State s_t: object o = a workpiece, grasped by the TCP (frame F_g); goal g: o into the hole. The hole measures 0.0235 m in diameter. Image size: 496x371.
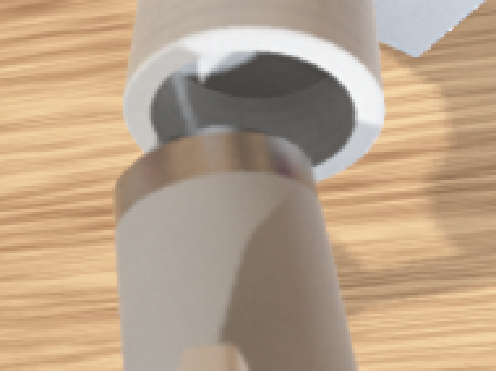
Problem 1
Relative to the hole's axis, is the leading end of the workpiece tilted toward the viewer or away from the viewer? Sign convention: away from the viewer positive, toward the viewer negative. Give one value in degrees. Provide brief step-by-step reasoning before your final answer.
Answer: If it were straight, the workpiece would be seen about 55° from end-on
It's seen about 59° from end-on
Its back end leans 59 - 55 = 4° away from the viewer, so its leading end points toward the viewer
=> -4
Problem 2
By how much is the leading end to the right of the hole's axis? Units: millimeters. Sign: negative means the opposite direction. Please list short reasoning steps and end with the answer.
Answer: Leading end at (211, 172), hole at (253, 119)
Gap along the axis ≈ 5.7 mm
Pushed straight in, it lands at (214, 131)
Its miss has a component of 38.2 px to the left
Scale that way ≈ 8.74 px/mm
Offset = 38.2 / 8.74 = 4.4 mm
=> -4.4
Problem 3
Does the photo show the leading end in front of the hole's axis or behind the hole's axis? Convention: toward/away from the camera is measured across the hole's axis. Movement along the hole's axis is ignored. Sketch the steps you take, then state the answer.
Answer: Leading end at (211, 172), hole at (253, 119)
Gap along the axis ≈ 5.7 mm
Pushed straight in, it lands at (214, 131)
Its miss has a component of 13.4 px away from the viewer
Scale that way ≈ 5.36 px/mm
Offset = 13.4 / 5.36 = 2.5 mm
=> Behind
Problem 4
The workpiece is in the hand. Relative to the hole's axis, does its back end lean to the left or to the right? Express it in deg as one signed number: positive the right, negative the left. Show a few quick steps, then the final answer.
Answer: Leading end at (211, 172)
10 mm back along its center line: (223, 255)
If it were straight, that would be at (206, 253)
The difference has a component of 16.8 px to the right
At about 9.63 px/mm, that's 16.8 / 9.63 = 1.7 mm
Its back end leans asin(1.7 / 10) = 10° that way, so its leading end points to the left
=> 10
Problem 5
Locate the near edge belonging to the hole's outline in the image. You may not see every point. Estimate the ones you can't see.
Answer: (257, 50)
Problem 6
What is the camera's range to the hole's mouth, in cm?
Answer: 11.0 cm
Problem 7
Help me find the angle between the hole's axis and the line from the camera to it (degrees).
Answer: 52
